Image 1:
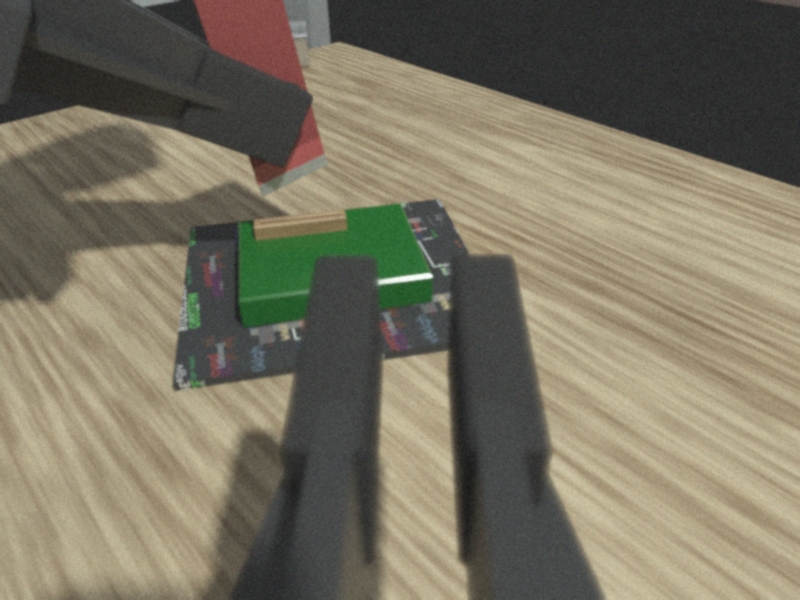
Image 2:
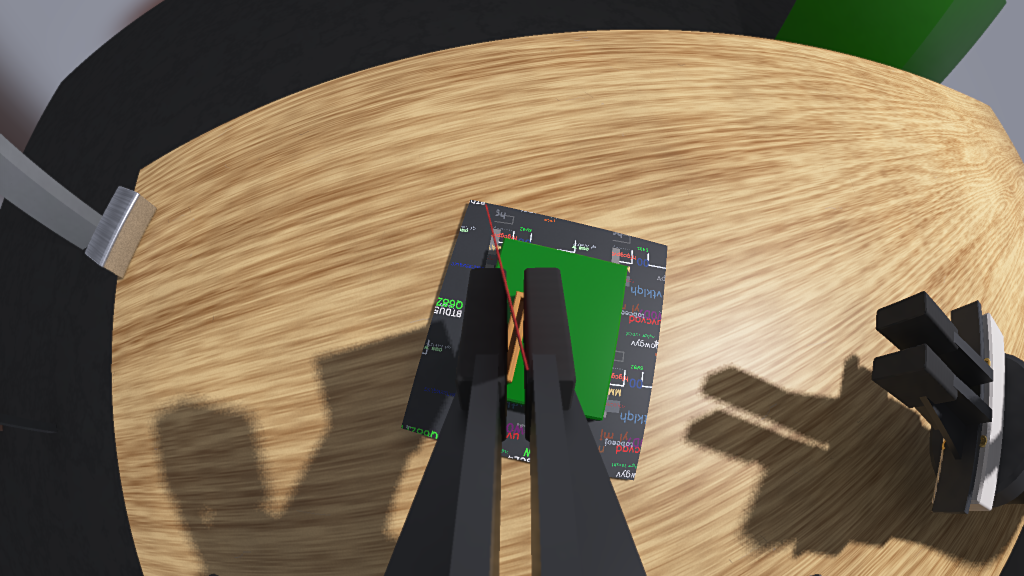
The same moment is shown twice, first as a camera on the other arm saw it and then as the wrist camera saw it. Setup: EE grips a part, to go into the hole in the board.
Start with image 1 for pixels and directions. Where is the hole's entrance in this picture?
(299, 218)
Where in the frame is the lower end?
(295, 180)
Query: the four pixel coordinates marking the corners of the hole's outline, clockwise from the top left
(259, 221), (339, 212), (339, 214), (259, 223)
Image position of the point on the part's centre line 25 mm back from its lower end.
(273, 106)
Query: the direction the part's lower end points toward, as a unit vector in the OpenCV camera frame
[0.18, 0.79, 0.59]
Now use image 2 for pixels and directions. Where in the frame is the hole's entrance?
(514, 335)
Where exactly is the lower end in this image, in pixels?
(514, 324)
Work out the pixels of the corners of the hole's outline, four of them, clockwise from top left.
(520, 297), (525, 298), (507, 374), (502, 373)
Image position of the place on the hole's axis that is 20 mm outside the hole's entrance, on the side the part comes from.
(516, 319)
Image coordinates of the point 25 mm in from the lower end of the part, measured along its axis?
(512, 313)
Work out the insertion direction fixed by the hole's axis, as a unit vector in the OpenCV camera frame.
[-0.01, 0.33, 0.94]
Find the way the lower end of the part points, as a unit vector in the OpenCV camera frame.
[0.04, 0.18, 0.98]
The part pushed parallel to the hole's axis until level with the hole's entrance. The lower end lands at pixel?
(513, 334)
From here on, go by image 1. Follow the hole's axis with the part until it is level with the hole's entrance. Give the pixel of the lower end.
(300, 217)
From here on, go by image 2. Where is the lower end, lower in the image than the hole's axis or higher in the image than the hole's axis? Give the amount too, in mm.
0 mm
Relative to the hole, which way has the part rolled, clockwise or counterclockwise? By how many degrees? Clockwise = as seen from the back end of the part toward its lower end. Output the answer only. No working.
Counterclockwise, 27°
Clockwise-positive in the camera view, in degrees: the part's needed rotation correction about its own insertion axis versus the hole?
27°
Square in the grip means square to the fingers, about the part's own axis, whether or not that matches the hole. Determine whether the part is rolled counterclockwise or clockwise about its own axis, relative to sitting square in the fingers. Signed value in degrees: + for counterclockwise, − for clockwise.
14
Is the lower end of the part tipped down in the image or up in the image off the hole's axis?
Up
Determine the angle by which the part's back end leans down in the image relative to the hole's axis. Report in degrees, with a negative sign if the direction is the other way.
9
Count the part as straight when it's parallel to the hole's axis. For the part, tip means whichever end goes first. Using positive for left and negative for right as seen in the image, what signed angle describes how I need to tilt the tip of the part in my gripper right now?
3°
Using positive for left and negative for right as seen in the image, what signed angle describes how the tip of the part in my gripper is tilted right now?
-3°
